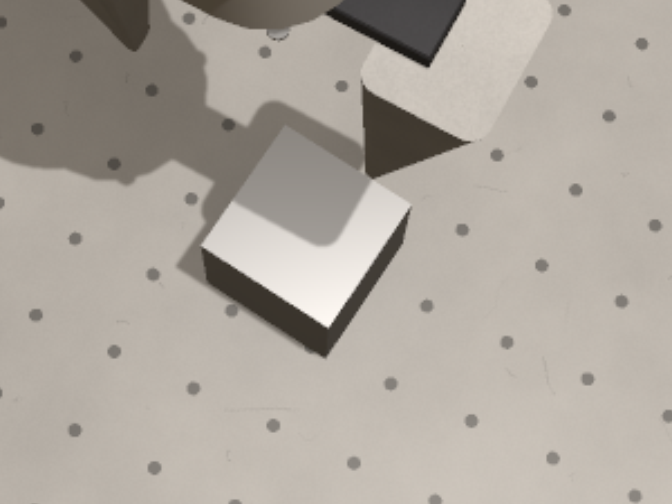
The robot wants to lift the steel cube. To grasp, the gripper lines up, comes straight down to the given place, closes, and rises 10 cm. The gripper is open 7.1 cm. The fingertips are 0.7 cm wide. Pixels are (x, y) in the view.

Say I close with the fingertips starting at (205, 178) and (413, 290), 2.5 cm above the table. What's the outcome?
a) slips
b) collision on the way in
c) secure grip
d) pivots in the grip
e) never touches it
c
